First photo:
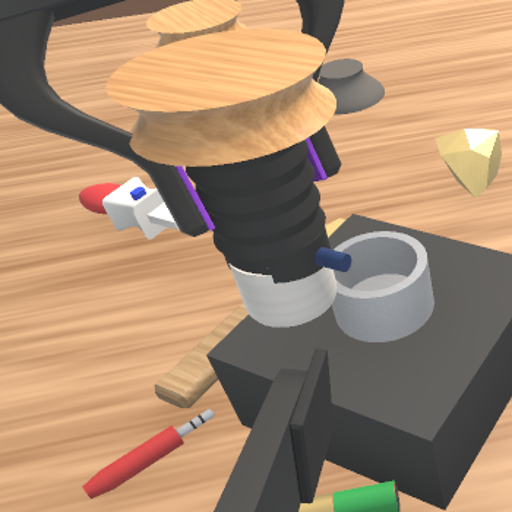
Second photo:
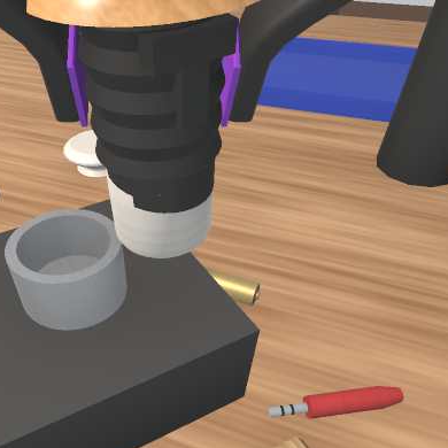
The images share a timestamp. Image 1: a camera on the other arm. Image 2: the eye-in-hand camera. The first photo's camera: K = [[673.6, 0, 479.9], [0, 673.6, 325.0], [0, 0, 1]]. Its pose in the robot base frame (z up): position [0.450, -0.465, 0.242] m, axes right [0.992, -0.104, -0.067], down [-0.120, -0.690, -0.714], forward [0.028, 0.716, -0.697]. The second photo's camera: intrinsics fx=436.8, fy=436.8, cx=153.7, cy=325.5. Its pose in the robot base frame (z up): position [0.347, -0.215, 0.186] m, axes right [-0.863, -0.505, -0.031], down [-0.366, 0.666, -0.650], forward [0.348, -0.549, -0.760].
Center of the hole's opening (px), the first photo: (375, 262)
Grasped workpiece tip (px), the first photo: (292, 298)
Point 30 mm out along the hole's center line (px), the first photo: (357, 184)
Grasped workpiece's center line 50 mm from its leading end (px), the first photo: (245, 148)
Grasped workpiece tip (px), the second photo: (163, 227)
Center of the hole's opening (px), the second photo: (63, 243)
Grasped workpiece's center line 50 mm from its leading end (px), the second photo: (151, 31)
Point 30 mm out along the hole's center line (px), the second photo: (40, 145)
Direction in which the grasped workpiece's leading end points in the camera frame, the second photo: [0.06, 0.62, 0.78]
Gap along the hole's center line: 3 mm
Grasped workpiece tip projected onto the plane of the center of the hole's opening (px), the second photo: (163, 236)
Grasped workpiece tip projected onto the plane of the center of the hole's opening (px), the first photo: (295, 306)

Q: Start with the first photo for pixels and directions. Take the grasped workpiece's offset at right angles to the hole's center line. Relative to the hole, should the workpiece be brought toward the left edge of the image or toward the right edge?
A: It should be brought toward the right edge.

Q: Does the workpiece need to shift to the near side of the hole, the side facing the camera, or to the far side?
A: far

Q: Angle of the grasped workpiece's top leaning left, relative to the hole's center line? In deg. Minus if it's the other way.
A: -1

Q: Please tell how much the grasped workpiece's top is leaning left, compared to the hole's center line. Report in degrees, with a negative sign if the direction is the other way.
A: -1

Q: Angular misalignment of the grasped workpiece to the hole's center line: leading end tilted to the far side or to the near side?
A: Near side
